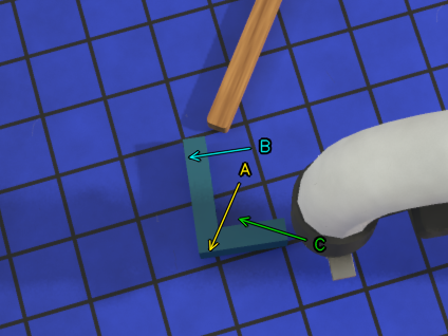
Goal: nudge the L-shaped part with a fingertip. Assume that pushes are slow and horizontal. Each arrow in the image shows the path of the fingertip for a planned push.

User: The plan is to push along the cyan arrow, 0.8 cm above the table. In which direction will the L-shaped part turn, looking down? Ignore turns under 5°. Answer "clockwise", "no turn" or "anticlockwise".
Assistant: anticlockwise
